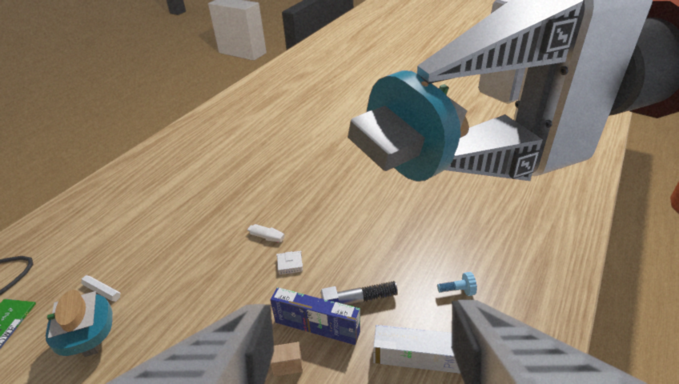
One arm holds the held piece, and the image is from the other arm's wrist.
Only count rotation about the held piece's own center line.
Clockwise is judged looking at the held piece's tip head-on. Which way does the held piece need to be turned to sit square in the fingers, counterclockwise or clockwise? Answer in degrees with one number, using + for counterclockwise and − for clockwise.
11.5
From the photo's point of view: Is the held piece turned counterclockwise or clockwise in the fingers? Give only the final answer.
clockwise
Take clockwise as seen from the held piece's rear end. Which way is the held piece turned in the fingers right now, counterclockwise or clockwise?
counterclockwise
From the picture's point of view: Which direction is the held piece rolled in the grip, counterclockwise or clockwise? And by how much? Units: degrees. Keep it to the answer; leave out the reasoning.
11.5 degrees clockwise
